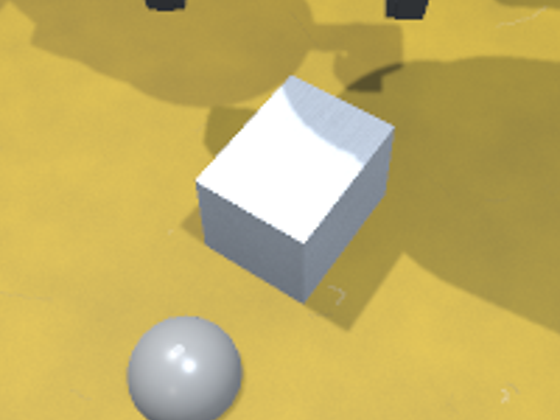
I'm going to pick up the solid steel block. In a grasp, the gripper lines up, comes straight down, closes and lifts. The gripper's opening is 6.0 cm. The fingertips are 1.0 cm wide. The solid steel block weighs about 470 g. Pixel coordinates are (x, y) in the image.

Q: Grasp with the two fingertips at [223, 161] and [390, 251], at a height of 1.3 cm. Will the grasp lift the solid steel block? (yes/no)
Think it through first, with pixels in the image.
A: Way in: clear.
The fingers overlap it by 2.1 cm from their tips.
Width at the pads: 3.6 cm
Once gripped, the pads press on it head-on.
Weight: about 470 g
Center of mass: [297, 188], 0.2 cm horizontally from the middle of where it's gripped
The pads can hold that.
Answer: yes
